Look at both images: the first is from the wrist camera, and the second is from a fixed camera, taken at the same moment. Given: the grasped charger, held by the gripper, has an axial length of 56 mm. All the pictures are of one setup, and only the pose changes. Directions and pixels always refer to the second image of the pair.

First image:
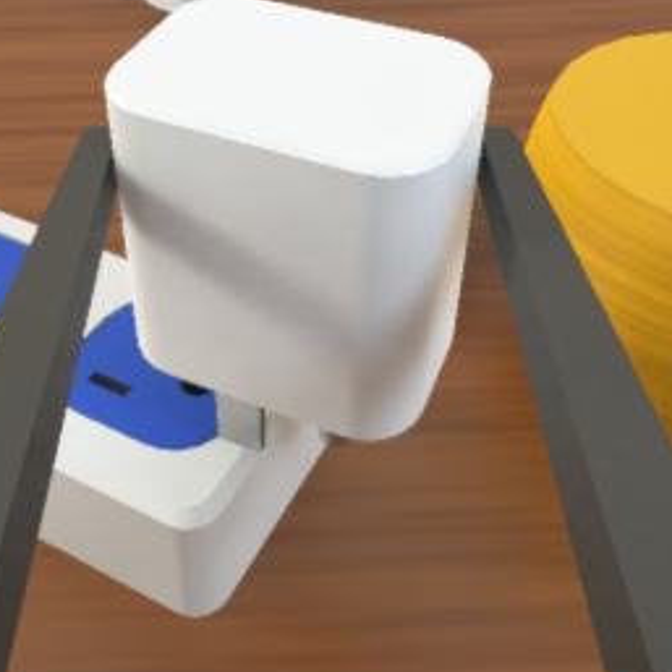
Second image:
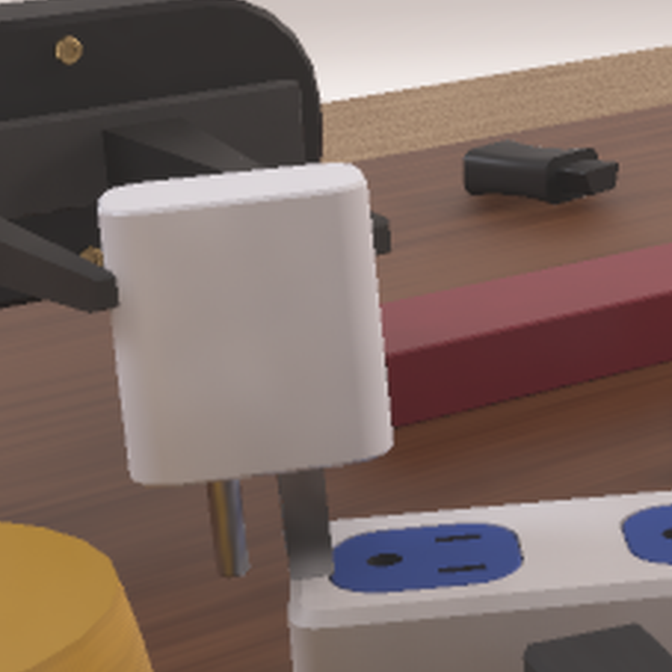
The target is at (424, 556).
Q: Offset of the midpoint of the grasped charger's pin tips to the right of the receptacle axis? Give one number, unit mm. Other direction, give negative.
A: -21.8
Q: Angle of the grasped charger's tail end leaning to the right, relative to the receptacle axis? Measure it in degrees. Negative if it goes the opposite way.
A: -1
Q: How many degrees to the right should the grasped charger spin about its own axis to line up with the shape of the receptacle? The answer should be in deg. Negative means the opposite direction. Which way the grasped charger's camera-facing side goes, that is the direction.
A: -5

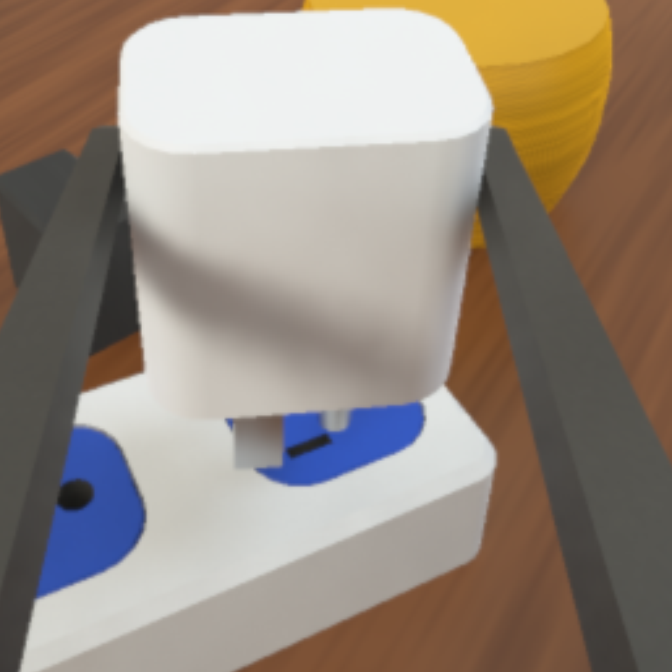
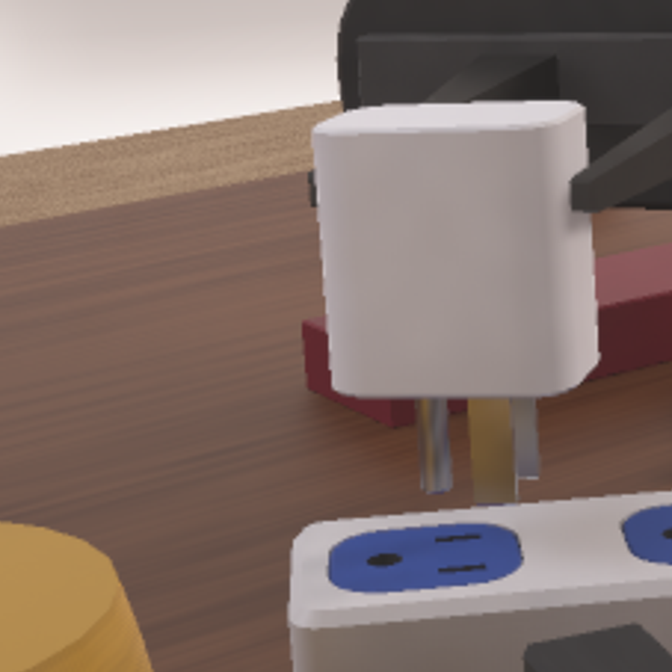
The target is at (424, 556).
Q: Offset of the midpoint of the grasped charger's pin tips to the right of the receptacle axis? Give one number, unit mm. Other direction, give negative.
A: 8.0
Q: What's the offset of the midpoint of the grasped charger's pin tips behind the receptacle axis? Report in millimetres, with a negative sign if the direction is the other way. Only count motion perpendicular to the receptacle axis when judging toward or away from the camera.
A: 7.2
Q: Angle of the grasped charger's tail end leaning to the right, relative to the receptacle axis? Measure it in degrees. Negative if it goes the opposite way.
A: 0
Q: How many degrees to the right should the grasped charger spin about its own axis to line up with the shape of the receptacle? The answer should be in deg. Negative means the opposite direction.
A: 19

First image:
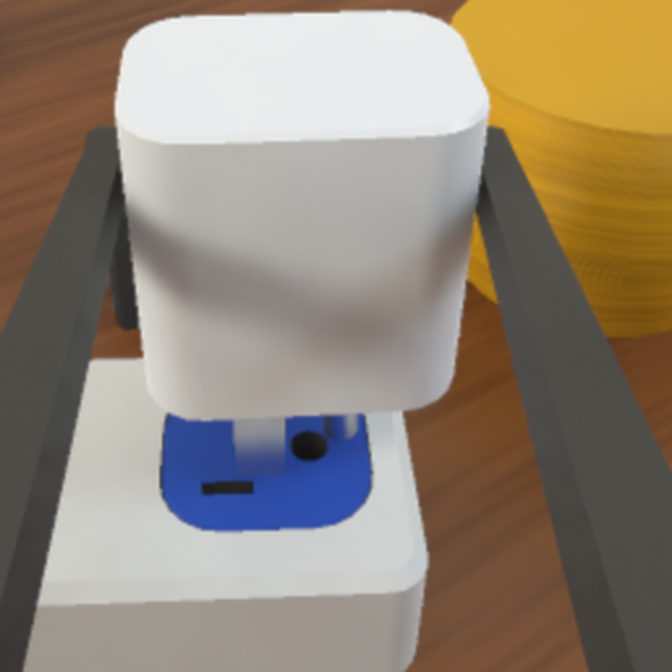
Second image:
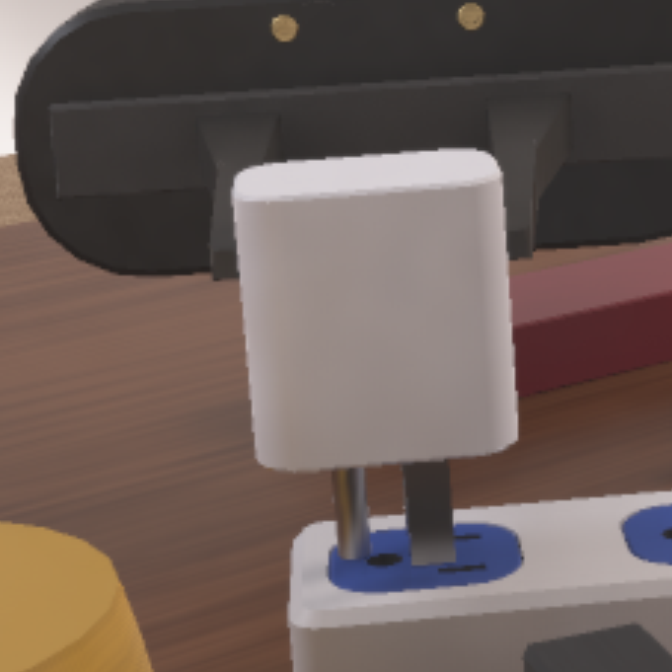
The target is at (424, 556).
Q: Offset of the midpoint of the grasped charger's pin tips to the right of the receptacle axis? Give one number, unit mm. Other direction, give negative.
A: -4.2
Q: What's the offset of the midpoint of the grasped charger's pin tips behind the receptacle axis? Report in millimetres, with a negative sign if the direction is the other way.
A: -1.3
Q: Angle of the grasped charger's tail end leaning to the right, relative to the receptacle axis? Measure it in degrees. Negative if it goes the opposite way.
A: 0
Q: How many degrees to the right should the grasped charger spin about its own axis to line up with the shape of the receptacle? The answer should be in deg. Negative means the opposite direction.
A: -1

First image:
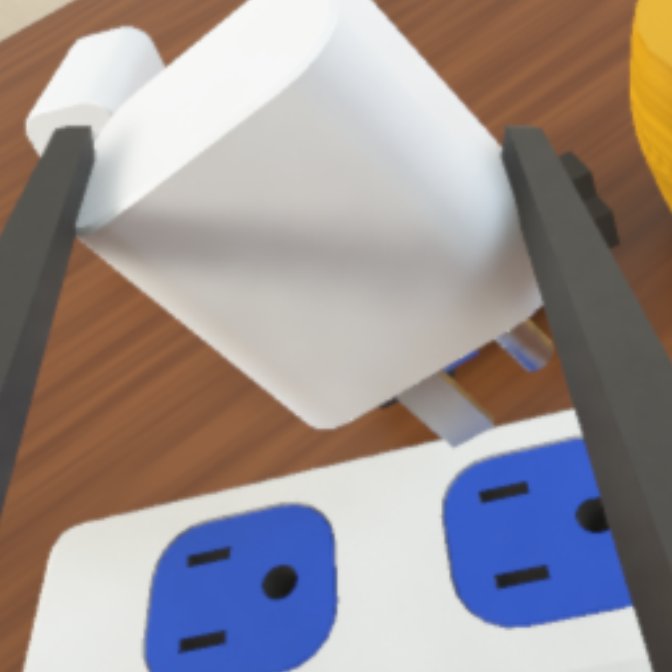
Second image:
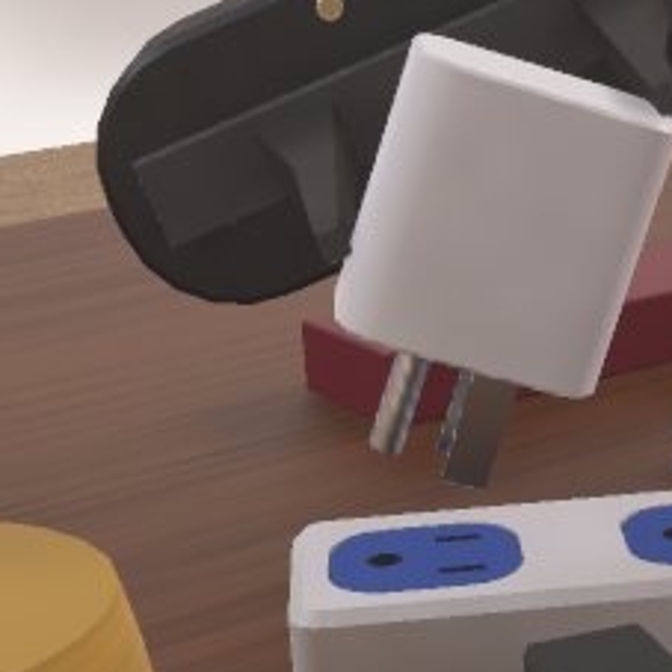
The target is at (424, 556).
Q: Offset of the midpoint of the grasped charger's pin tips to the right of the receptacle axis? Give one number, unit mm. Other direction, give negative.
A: 0.9
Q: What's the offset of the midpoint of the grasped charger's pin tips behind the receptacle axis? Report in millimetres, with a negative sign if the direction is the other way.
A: -9.9
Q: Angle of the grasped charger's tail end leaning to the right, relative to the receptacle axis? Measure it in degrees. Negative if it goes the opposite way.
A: 21
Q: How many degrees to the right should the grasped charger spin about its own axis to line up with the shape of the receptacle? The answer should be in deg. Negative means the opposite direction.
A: 0

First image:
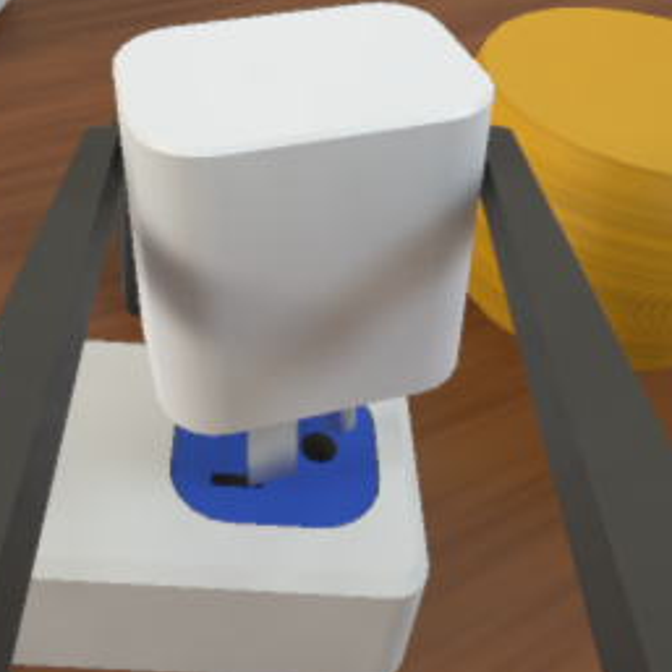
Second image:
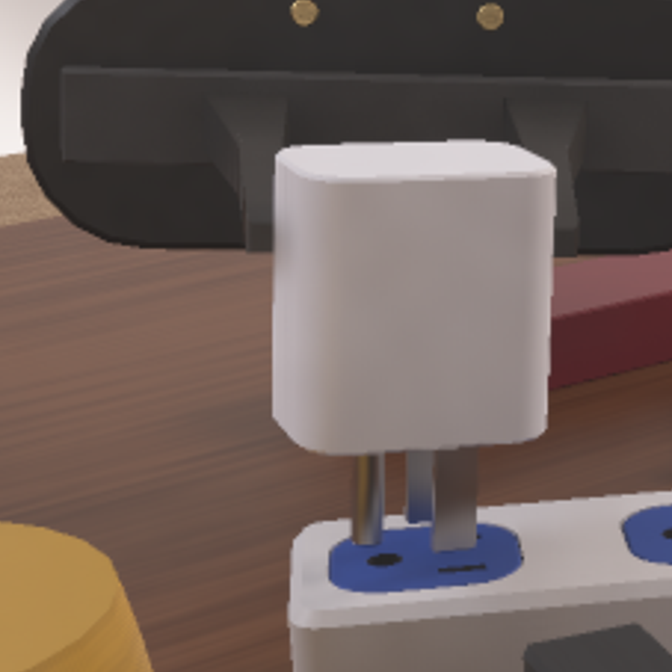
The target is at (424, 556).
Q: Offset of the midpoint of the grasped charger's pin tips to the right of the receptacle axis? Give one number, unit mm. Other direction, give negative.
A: -2.6
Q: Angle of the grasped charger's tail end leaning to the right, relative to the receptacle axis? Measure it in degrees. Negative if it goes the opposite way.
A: 5
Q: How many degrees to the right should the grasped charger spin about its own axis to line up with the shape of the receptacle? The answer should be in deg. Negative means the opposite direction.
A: -16
